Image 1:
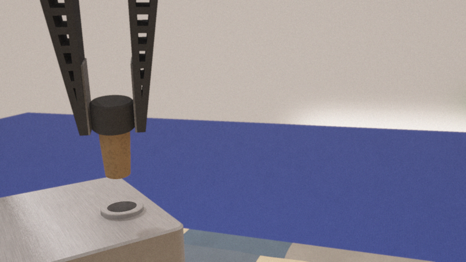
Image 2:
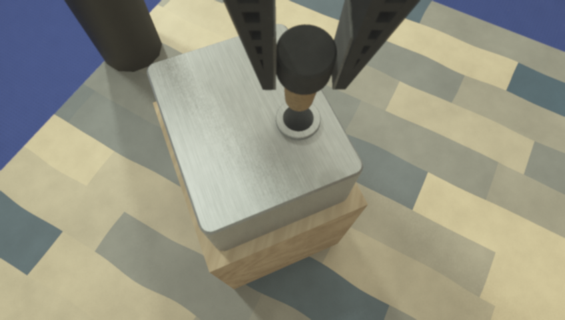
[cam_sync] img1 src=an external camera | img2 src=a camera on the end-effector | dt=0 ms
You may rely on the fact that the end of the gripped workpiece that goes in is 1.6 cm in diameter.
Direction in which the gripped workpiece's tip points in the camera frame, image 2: [-0.02, 0.25, 0.97]
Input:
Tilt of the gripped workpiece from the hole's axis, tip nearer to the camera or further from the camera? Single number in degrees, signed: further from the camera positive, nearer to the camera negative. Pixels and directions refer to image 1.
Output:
9
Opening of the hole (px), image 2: [298, 117]
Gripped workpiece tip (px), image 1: [118, 173]
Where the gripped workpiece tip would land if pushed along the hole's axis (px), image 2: [297, 118]
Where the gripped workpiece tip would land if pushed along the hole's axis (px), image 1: [120, 207]
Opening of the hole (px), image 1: [122, 206]
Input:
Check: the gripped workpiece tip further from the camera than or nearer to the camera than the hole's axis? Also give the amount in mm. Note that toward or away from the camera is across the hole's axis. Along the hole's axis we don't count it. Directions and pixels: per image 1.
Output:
1 mm nearer
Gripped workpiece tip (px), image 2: [299, 97]
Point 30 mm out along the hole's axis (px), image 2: [301, 83]
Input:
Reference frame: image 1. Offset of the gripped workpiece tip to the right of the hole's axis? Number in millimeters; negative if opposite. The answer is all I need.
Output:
-1
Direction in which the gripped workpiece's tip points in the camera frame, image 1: [-0.01, 0.93, 0.37]
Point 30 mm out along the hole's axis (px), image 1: [117, 154]
